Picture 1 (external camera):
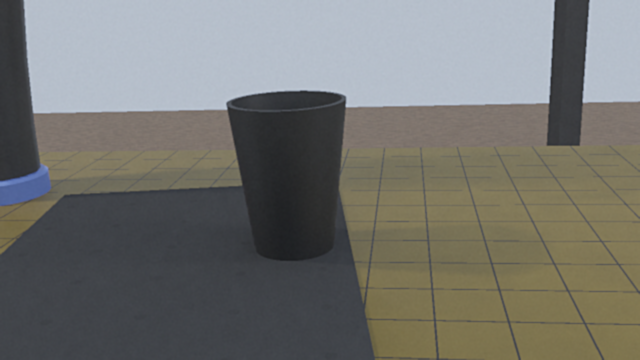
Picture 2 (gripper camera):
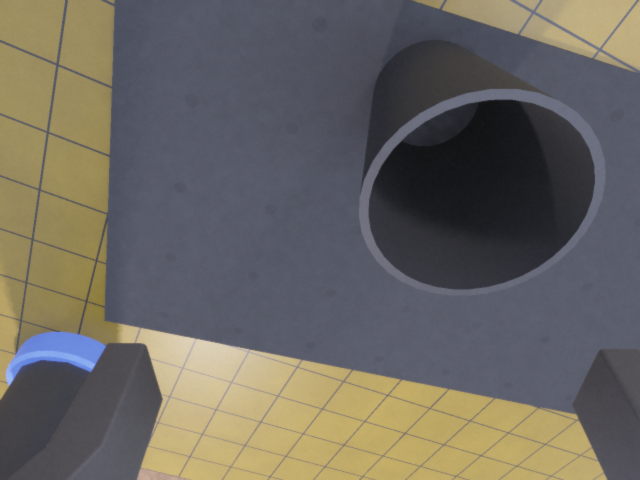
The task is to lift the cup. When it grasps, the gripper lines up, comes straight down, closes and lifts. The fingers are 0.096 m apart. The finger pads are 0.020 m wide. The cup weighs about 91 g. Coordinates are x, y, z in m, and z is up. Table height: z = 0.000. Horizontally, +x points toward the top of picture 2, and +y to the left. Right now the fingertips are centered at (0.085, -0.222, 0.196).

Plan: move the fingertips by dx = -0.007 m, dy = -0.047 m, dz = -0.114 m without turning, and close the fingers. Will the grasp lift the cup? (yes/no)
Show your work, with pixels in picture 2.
Open fingertips: (347, 166) and (577, 168)
Their height above the table: 0.082 m
Way in: clear.
The fingers overlap it by 0.032 m from their tips.
Width at the pads: 0.085 m
Once gripped, the pads press on it about 5° from head-on.
Weight: about 91 g
Center of mass: (447, 138), 0.002 m horizontally from the middle of where it's gripped
The pads can hold that.
Answer: yes

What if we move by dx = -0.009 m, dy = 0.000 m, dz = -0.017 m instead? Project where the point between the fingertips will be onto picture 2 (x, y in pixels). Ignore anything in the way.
(362, 347)

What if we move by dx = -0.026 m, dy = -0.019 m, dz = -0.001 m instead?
(435, 441)

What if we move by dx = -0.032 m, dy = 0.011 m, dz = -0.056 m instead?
(322, 305)

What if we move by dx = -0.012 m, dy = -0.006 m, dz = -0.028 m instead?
(380, 322)
